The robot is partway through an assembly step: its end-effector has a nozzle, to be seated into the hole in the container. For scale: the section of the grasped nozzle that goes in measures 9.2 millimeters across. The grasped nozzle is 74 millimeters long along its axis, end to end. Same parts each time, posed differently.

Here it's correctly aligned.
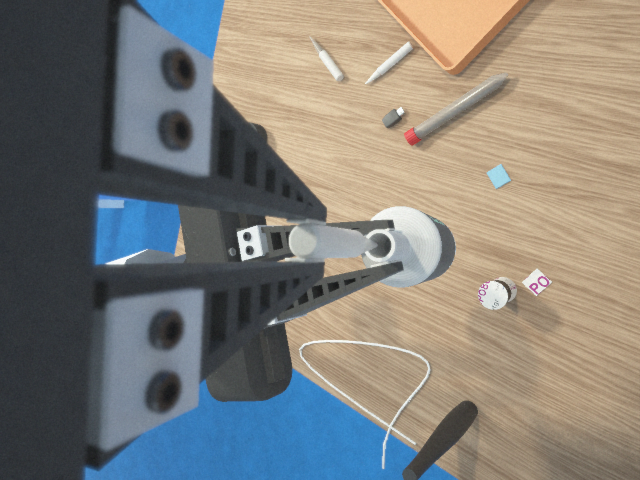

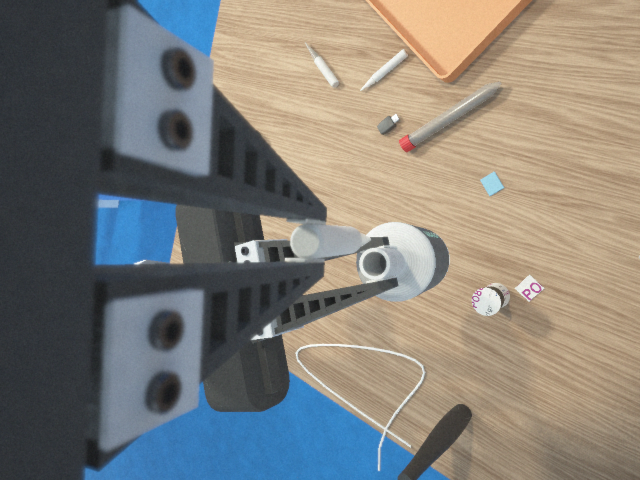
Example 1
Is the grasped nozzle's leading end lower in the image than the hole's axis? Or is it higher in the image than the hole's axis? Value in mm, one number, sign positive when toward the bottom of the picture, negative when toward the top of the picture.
-11
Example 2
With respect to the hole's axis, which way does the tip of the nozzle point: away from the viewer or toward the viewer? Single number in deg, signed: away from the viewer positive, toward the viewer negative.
2

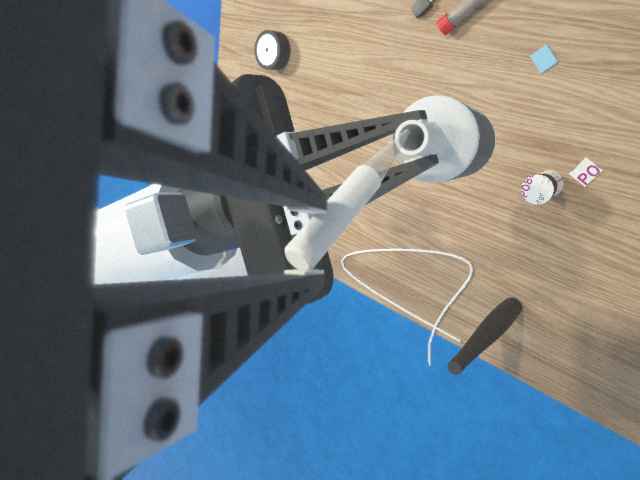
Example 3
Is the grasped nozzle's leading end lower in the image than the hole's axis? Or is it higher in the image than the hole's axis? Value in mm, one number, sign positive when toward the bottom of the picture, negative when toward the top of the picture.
-2
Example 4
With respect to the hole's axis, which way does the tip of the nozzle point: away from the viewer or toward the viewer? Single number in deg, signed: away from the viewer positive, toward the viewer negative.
-7

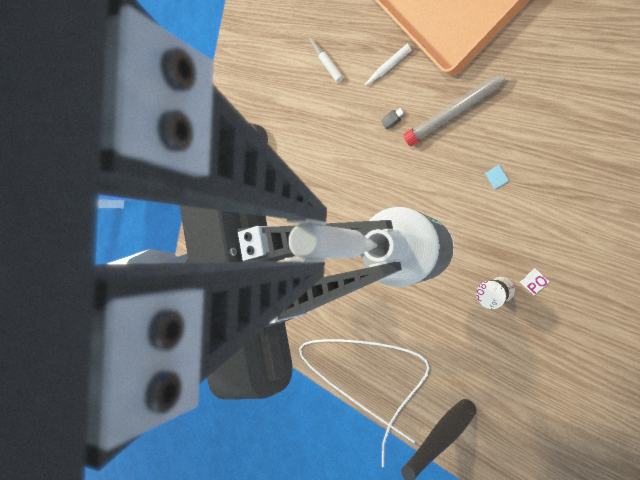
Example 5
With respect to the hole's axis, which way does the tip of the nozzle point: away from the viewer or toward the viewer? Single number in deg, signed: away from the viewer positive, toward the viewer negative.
0

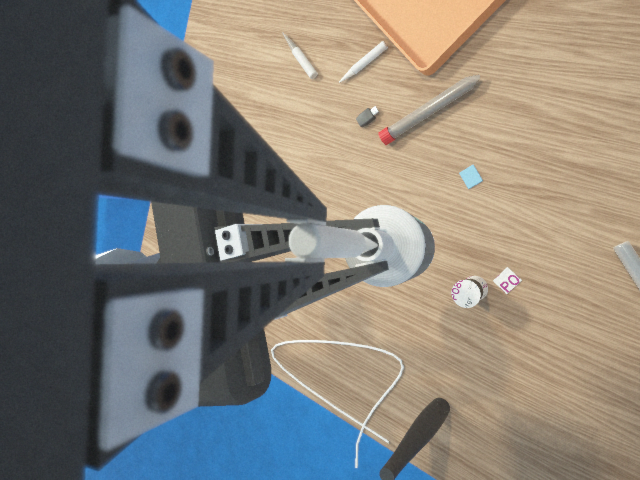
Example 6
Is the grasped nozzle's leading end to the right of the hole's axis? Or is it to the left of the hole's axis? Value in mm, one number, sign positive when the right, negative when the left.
4
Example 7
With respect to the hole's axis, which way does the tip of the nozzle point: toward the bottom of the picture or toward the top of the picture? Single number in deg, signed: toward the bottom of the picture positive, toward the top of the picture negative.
0

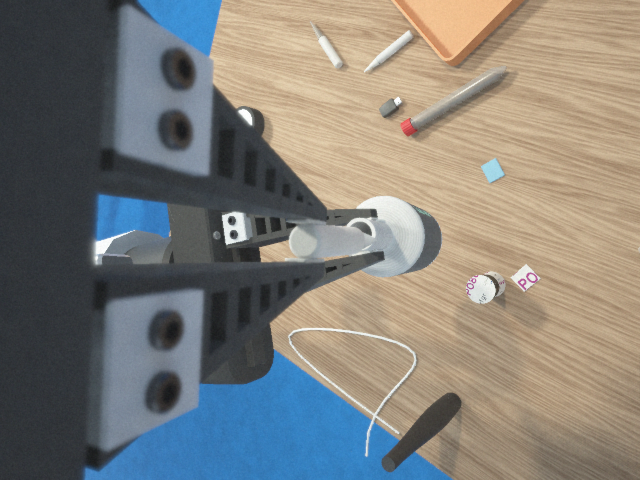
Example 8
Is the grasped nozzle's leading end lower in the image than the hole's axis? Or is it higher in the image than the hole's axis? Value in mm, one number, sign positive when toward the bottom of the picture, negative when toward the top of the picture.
2
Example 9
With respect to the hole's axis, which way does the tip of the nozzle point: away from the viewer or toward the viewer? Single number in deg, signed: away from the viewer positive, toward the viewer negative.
0

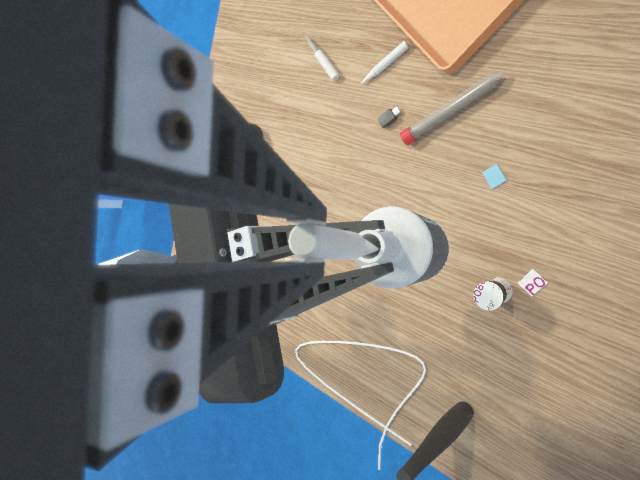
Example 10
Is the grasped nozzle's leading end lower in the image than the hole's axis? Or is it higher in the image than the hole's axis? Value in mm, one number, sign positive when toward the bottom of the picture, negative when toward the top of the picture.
1
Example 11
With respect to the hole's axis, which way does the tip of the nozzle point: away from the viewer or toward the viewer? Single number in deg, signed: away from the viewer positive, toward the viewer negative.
0

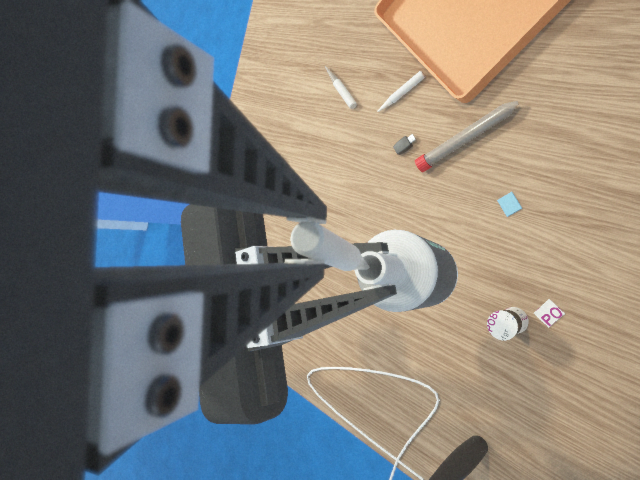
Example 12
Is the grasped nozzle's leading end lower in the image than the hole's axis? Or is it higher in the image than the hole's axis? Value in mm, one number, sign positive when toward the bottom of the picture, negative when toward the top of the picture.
0
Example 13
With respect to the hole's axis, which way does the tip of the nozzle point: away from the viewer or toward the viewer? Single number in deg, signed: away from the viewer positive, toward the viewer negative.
6
